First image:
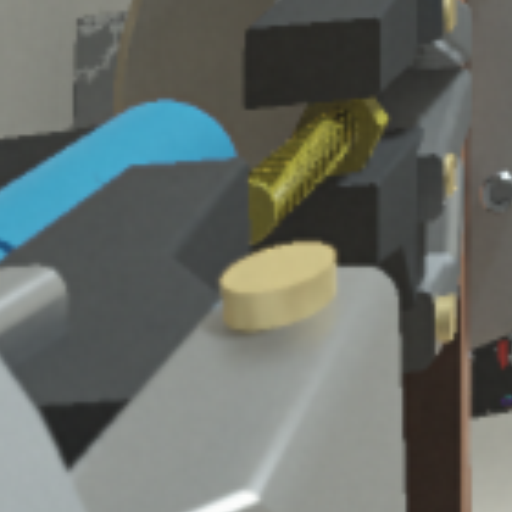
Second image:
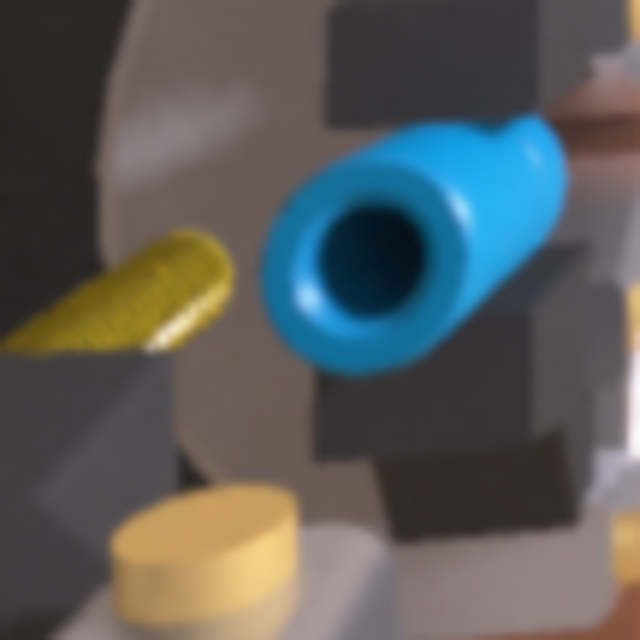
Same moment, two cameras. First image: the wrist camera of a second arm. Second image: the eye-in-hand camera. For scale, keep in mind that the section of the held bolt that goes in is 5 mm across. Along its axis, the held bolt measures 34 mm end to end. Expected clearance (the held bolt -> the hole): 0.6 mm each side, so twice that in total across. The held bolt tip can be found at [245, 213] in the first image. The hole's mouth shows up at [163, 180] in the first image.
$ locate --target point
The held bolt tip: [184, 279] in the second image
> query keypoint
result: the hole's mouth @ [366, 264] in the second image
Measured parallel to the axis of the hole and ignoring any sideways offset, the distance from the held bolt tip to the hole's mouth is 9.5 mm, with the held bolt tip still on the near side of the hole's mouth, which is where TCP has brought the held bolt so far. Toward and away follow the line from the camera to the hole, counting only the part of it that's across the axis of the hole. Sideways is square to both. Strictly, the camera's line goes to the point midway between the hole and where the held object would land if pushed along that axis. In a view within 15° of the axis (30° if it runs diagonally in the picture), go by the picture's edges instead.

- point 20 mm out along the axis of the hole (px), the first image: [283, 87]
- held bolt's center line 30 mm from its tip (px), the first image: [336, 133]
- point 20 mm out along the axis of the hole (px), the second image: [253, 342]
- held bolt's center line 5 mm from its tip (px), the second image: [134, 315]
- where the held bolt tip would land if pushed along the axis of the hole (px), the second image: [243, 247]
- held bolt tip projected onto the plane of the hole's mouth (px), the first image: [184, 270]

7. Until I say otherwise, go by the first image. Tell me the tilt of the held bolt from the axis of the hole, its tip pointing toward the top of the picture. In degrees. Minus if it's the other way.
1

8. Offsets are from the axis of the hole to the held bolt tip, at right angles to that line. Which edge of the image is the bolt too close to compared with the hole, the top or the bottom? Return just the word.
bottom

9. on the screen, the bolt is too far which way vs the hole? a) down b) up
a

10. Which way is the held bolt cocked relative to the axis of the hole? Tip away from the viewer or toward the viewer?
toward

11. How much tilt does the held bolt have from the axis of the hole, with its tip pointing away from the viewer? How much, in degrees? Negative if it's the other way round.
-12

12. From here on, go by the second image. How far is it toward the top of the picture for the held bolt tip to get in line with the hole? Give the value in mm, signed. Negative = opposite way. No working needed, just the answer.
-4.2

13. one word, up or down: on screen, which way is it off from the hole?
up
